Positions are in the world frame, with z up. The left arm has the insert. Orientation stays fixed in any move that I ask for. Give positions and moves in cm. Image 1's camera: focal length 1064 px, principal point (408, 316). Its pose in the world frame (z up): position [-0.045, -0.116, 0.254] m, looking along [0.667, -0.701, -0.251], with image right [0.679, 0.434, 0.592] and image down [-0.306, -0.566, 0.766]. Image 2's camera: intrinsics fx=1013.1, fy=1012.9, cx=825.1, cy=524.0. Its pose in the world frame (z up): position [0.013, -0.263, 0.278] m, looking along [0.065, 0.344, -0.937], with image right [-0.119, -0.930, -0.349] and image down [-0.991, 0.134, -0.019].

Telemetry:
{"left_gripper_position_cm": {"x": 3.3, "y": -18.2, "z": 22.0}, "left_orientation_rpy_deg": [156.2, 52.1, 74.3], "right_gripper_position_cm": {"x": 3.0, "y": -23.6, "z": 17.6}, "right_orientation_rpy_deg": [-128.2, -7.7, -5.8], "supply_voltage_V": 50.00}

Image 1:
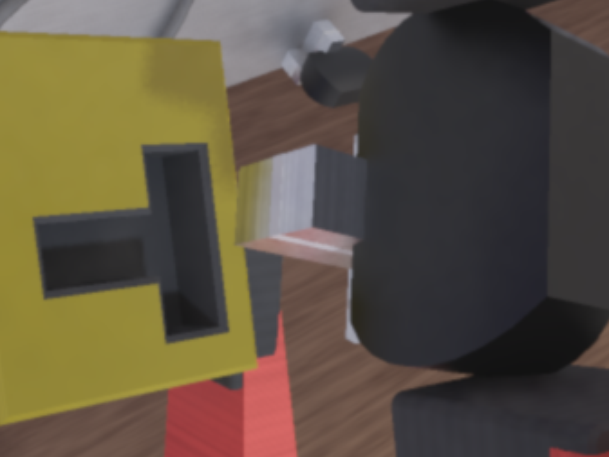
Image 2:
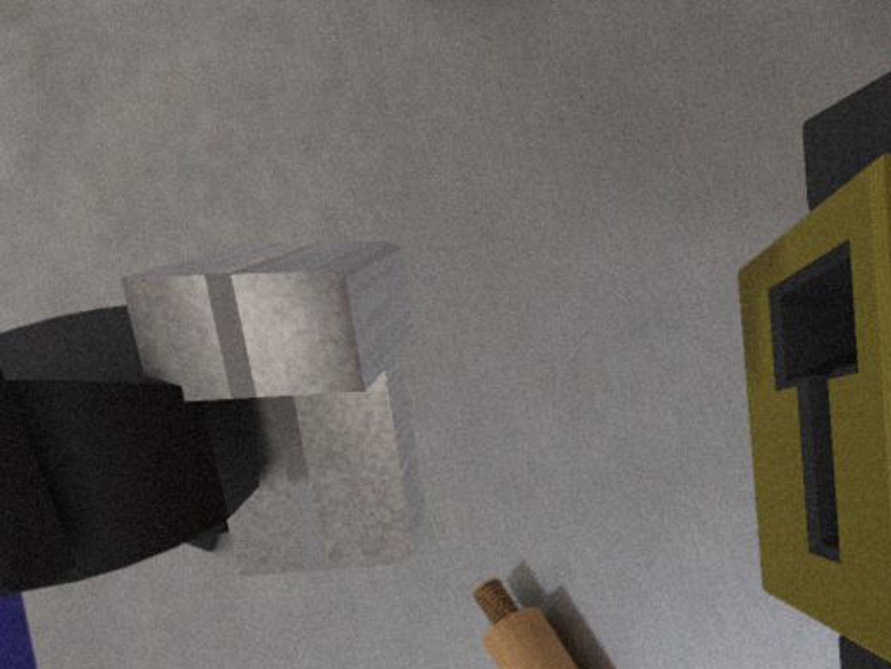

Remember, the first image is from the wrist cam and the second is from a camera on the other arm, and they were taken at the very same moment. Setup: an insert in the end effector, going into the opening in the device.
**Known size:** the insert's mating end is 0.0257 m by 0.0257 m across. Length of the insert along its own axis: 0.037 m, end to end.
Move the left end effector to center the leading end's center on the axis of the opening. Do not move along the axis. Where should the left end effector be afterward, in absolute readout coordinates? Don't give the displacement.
{"x": 3.0, "y": -18.2, "z": 22.0}
